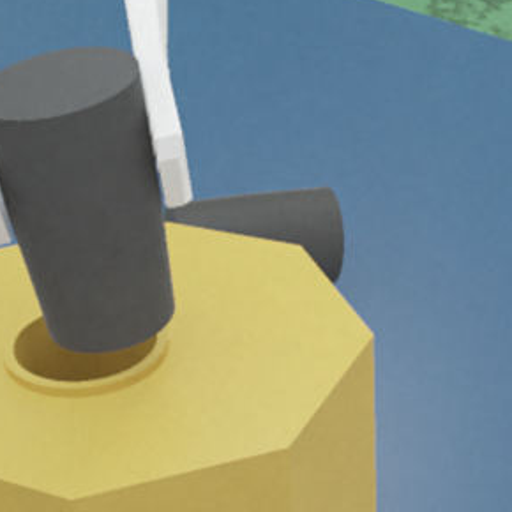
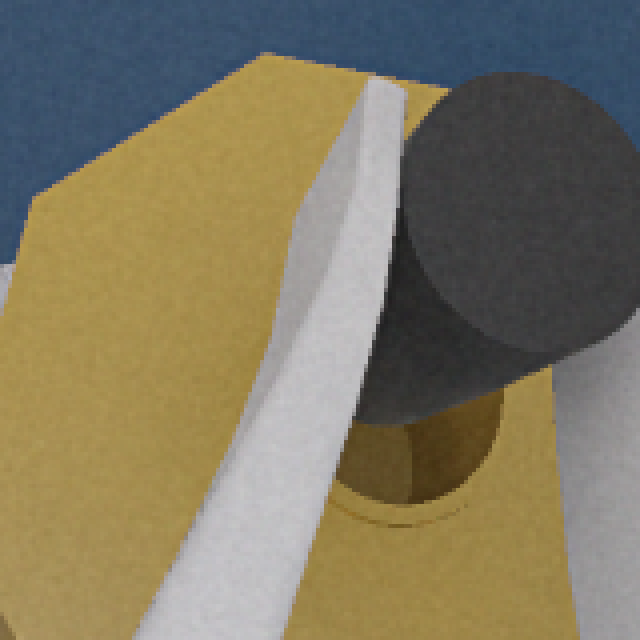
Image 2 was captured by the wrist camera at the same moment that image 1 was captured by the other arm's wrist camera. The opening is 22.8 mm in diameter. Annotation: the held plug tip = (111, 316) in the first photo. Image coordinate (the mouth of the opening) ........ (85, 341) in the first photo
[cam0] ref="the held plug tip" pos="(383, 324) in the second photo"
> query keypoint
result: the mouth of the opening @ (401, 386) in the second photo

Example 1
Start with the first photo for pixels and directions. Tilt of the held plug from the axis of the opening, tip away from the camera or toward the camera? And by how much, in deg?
0°
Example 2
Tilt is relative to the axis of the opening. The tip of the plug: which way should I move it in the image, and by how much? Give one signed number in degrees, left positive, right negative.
6°
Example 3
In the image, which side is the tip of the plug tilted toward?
Right
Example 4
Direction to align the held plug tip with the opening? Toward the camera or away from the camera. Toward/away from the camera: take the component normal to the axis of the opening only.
Away
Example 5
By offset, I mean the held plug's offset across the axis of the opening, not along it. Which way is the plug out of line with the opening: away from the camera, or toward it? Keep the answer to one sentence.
It is out of line toward the camera.
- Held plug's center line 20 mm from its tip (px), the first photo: (84, 201)
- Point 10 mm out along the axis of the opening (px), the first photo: (77, 285)
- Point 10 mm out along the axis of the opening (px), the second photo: (426, 361)
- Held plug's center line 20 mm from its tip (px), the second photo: (453, 269)
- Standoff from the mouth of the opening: 5.9 mm
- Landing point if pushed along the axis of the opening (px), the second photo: (370, 340)
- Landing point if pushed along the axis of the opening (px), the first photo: (115, 349)
